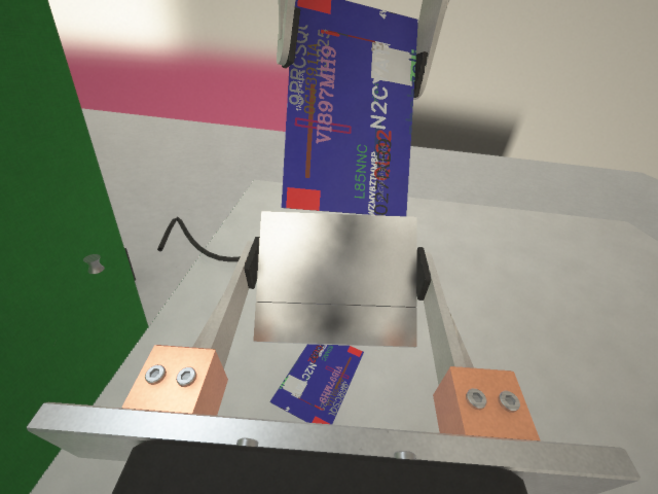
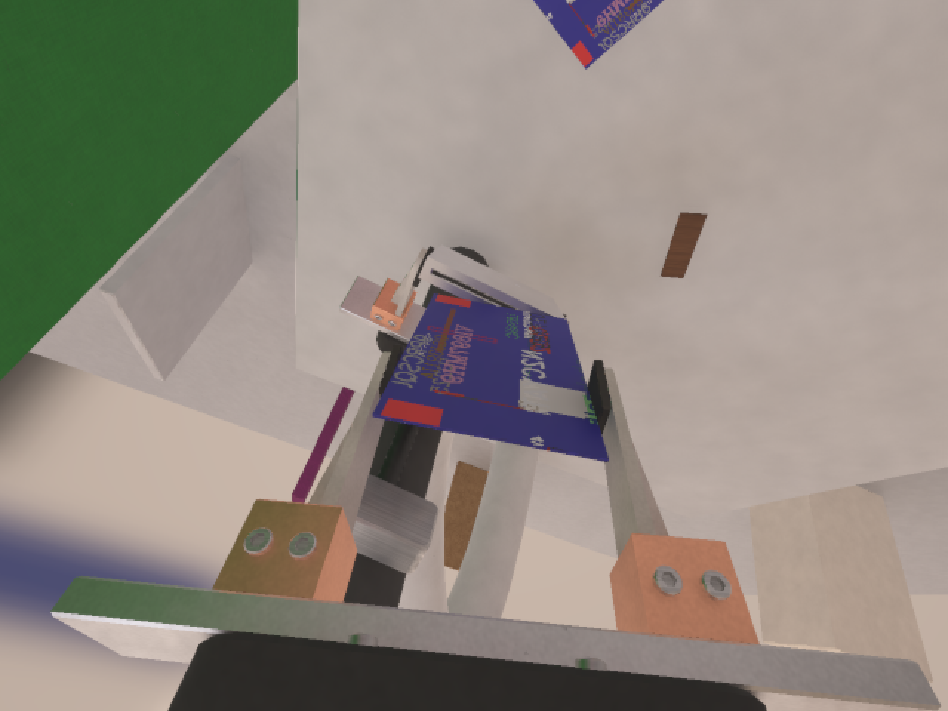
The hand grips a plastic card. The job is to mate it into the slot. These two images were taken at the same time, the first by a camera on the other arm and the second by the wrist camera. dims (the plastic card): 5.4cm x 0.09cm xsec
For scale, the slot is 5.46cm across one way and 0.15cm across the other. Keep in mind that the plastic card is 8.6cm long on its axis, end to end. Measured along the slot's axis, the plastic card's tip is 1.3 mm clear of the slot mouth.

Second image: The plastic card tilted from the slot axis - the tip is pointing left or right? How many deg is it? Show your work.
Tip at (500, 307)
50 mm back along its center line: (496, 364)
If it were straight, that would be at (502, 345)
The difference has a component of 5.8 px left
At about 3.4 px/mm, that's 5.8 / 3.4 = 1.7 mm
Its rear end leans asin(1.7 / 50) = 2° that way, so its tip points right
=> right, 2 degrees

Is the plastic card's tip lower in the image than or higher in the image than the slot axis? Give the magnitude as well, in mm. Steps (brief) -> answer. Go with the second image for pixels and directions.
Tip at (500, 307), slot at (494, 300)
Gap along the axis ≈ 1.3 mm
Pushed straight in, it lands at (500, 306)
Its miss has a component of 5.6 px toward the bottom of the picture
Scale that way ≈ 2.44 px/mm
Offset = 5.6 / 2.44 = 2.3 mm
=> lower, 2.3 mm

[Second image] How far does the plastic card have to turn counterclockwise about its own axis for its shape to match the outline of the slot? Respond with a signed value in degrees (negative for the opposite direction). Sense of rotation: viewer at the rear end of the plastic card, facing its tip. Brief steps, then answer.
Across its tip, its midline runs from (437, 294) to (563, 319)
Matched to the slot, that would run from (441, 280) to (557, 333)
So it's rolled about 15° counterclockwise
=> -15

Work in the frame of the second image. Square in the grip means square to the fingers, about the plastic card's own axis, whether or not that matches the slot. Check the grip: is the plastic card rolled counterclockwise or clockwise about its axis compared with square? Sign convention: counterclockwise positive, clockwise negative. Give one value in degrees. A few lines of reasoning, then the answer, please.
Across its tip, its midline runs from (437, 294) to (563, 319)
Square in the fingers, that would run from (436, 302) to (564, 311)
So it's rolled about 8° clockwise
=> -8

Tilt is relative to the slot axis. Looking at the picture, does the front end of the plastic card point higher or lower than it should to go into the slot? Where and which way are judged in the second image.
higher

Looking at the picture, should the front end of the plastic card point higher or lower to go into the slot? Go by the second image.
lower
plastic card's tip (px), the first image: (346, 213)
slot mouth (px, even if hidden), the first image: (338, 216)
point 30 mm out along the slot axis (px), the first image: (341, 147)
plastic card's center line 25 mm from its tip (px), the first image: (350, 152)
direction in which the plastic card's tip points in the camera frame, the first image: [-0.06, 1.00, 0.01]
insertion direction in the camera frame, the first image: [-0.03, 0.99, -0.12]
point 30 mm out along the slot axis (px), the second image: (493, 319)
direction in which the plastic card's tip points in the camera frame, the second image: [0.07, -0.41, 0.91]
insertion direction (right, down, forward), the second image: [0.04, -0.30, 0.95]
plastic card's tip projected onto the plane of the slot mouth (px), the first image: (346, 216)

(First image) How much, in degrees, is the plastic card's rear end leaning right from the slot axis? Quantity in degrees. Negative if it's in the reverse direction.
+2

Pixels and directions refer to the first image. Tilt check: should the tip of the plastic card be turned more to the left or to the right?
right
